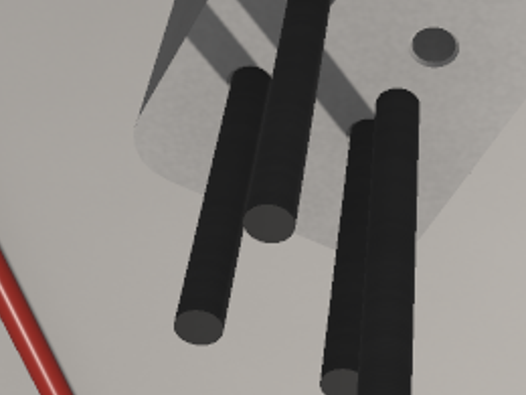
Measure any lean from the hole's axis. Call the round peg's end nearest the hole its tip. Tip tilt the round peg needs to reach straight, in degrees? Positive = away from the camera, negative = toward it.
+2.3°
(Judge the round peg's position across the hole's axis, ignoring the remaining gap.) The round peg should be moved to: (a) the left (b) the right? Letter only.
b
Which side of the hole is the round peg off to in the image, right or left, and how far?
Left, 3.1 mm
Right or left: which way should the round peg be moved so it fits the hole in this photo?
right
